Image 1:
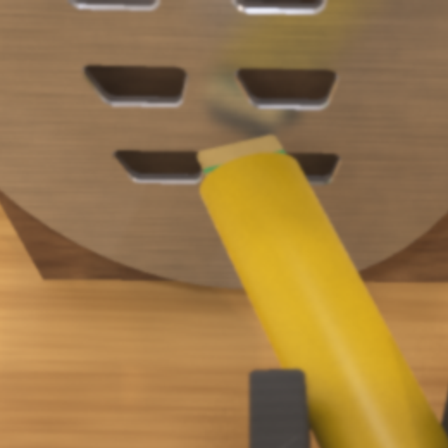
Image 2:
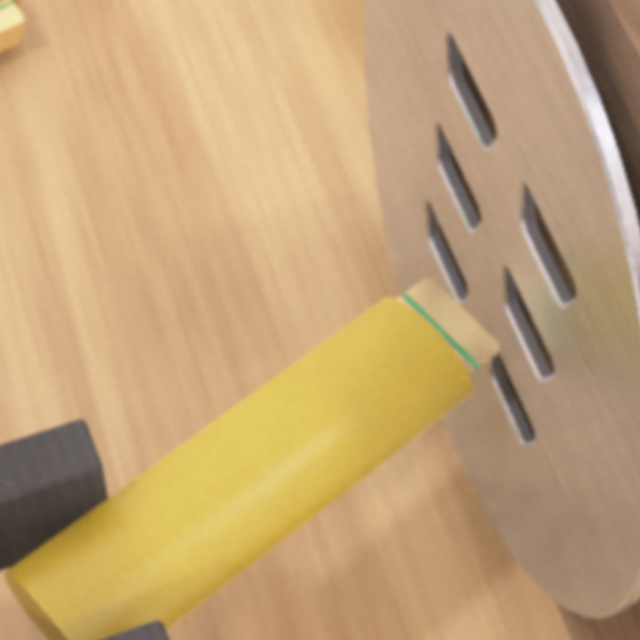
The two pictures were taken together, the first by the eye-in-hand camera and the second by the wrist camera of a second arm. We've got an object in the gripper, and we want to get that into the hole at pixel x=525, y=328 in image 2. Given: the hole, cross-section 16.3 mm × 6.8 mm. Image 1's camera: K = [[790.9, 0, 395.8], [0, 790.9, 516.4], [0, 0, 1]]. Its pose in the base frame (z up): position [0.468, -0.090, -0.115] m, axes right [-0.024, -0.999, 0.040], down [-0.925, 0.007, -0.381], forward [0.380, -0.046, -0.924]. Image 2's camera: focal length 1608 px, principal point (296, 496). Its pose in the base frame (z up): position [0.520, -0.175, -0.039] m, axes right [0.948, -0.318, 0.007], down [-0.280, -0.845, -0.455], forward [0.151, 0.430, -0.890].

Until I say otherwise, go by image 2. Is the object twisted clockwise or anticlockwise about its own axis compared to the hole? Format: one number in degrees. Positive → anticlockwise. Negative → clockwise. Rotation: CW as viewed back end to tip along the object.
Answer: -3
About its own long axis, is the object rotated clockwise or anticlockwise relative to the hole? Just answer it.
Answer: Clockwise
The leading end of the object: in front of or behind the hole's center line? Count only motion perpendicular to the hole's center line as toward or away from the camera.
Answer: Behind
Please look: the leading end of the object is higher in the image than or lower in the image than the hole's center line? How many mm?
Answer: 3.2 mm higher
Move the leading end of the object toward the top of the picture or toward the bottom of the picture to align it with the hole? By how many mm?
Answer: 3.2 mm down
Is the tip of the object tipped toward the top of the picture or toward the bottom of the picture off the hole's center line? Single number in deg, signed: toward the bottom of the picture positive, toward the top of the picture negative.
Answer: -19
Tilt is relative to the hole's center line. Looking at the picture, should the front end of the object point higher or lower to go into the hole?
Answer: lower
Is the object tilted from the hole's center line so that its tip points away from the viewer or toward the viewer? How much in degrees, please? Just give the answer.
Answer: 14° away
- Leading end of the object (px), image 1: (237, 154)
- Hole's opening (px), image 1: (287, 89)
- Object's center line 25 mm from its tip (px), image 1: (289, 256)
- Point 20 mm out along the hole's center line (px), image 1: (283, 181)
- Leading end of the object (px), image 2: (462, 320)
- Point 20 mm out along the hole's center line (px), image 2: (376, 371)
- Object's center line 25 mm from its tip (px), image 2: (324, 423)
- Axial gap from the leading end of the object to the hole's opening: 3.8 mm
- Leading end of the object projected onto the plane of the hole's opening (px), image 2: (488, 313)
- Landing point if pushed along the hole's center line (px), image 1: (238, 138)
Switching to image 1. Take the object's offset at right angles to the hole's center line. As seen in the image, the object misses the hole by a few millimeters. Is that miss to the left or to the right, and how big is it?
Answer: To the left, 7.8 mm
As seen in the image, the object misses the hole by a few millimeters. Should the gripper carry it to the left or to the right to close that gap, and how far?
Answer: To the right, 7.8 mm
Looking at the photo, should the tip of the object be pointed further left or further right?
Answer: It should be pointed further right.
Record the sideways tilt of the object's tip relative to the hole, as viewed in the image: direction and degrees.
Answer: Left, 22°
